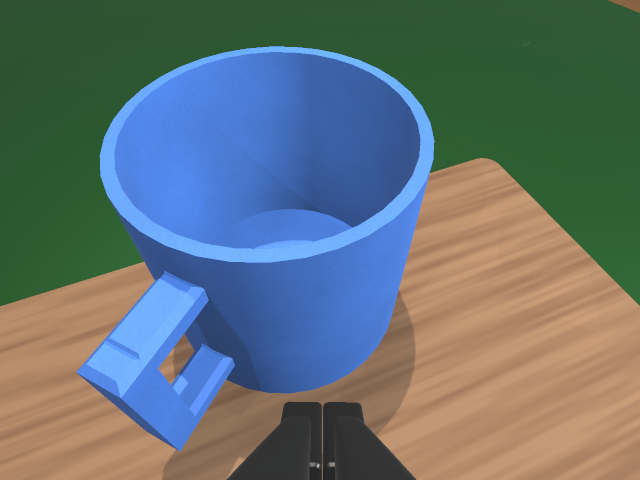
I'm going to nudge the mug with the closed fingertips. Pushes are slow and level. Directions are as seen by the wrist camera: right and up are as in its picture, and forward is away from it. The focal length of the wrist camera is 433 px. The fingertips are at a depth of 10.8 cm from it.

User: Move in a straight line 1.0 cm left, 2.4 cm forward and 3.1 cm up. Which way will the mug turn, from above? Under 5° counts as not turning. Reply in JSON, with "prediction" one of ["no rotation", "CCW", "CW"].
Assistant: {"prediction": "no rotation"}

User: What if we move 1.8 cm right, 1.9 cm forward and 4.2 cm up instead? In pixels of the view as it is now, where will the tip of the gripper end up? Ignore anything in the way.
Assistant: (383, 263)

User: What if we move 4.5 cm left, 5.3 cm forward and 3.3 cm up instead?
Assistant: (199, 280)

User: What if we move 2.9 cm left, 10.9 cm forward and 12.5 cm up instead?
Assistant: (264, 86)

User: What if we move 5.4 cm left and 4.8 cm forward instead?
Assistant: (170, 375)

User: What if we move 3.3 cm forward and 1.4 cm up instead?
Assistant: (321, 346)
